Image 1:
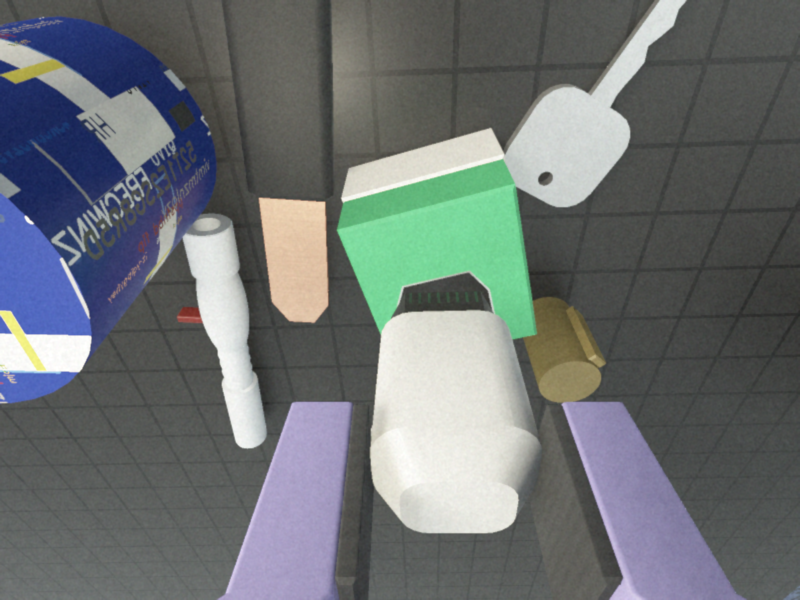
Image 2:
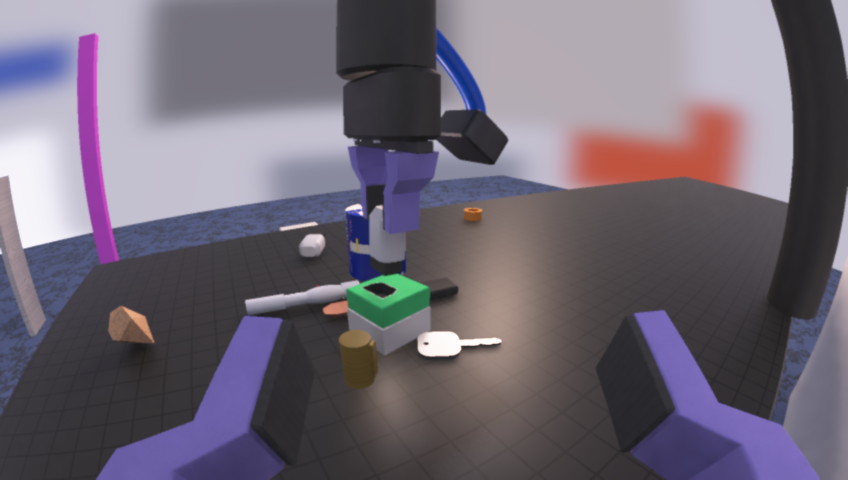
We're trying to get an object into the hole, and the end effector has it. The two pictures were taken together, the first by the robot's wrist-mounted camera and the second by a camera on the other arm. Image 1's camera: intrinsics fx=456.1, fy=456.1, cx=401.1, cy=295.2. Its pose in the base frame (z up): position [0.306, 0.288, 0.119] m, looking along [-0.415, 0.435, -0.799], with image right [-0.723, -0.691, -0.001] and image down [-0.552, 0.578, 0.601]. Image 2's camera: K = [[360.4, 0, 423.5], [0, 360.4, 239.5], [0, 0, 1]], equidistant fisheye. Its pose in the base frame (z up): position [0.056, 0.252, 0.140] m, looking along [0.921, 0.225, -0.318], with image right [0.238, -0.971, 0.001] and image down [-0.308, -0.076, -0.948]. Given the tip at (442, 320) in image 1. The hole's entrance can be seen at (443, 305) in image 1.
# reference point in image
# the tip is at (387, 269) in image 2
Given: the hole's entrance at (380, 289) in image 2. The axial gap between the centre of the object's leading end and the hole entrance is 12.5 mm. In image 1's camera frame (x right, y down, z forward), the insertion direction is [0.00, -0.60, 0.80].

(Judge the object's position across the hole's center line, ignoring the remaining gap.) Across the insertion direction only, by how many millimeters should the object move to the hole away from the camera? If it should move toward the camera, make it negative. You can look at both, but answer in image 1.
+6 mm
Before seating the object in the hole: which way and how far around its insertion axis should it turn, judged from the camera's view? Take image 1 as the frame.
counterclockwise 13.3°
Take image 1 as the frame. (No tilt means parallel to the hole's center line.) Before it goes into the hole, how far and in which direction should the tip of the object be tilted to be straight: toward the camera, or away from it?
3.2° toward the camera
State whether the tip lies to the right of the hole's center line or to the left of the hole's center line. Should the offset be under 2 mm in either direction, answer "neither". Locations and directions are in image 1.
neither
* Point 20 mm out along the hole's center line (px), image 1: (450, 367)
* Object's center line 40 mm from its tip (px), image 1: (457, 503)
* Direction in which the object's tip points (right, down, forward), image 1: [0.02, -0.56, 0.83]
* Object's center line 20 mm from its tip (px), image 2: (387, 239)
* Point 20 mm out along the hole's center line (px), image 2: (379, 260)
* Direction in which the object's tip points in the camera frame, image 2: [-0.03, 0.96, 0.27]
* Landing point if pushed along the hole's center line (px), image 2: (387, 286)
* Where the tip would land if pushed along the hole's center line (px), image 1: (438, 285)
